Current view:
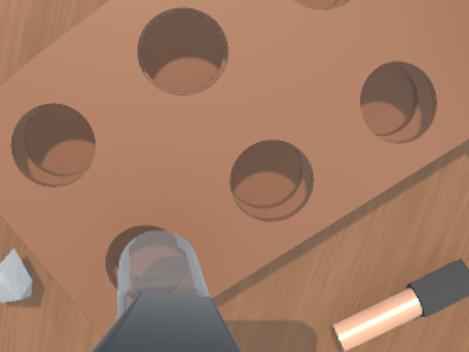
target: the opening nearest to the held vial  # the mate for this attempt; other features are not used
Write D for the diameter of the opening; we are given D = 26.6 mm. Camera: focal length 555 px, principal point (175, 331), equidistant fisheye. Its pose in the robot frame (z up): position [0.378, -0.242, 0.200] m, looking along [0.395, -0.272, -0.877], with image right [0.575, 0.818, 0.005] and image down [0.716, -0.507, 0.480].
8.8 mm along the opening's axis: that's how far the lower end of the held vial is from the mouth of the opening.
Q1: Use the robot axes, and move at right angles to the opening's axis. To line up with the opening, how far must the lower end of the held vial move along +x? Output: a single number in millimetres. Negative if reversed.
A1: -0.3

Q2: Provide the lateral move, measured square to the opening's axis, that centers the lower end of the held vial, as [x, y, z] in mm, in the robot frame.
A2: [-0.3, -4.9, 0.0]

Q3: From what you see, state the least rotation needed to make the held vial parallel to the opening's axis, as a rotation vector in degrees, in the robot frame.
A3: [4, -2, 0]

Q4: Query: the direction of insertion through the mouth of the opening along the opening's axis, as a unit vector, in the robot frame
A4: [0.00, 0.00, -1.00]

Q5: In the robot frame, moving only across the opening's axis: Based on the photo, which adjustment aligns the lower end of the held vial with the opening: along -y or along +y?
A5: -y

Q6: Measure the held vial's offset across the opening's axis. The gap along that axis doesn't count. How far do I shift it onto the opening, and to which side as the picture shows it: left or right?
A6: 4.0 mm to the left

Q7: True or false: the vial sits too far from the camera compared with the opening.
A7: False

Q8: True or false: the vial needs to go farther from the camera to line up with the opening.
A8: True

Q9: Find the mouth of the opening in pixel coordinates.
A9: (145, 264)

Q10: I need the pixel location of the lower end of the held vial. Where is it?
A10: (158, 266)

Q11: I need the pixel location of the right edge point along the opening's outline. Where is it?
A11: (186, 267)

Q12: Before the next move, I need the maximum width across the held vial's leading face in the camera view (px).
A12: 71 px

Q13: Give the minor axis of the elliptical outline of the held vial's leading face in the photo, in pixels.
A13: 65 px

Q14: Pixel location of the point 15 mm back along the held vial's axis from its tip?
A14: (160, 286)

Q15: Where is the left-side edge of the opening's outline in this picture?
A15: (105, 260)

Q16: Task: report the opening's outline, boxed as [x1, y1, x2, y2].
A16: [105, 225, 186, 300]

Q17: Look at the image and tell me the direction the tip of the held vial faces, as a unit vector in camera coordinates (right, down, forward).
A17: [-0.08, -0.47, 0.88]

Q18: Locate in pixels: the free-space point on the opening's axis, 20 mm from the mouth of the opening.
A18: (143, 289)

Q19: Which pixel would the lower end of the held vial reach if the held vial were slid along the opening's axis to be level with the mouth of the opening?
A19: (158, 256)

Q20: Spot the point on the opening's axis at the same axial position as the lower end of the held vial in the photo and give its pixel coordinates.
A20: (144, 274)
